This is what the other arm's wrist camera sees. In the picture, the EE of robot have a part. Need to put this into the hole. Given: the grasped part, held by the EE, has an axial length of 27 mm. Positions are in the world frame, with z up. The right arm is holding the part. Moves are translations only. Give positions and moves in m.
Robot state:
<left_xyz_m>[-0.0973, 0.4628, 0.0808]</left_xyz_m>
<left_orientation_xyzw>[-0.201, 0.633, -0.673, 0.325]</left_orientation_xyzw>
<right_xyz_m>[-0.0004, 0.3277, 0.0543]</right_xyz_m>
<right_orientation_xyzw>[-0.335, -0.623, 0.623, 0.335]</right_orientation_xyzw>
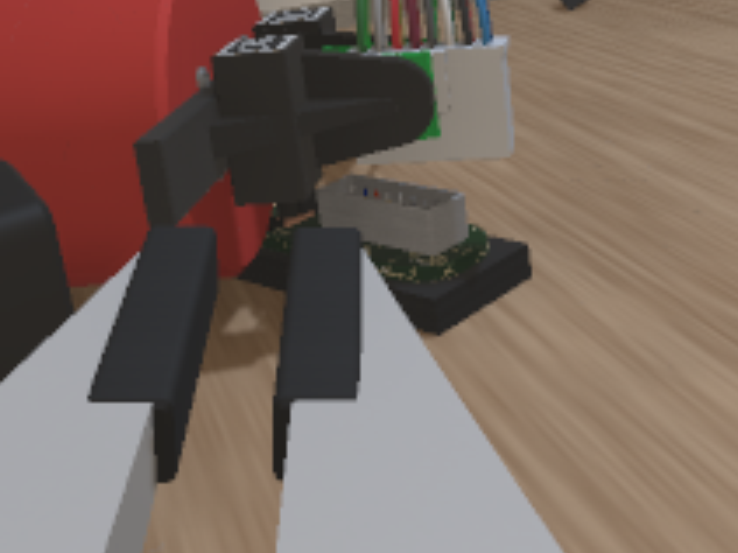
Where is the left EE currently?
[-0.0973, 0.4628, 0.0808]
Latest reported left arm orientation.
[-0.201, 0.633, -0.673, 0.325]
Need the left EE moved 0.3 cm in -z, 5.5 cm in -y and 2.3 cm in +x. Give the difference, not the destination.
[0.0230, -0.0550, -0.0030]
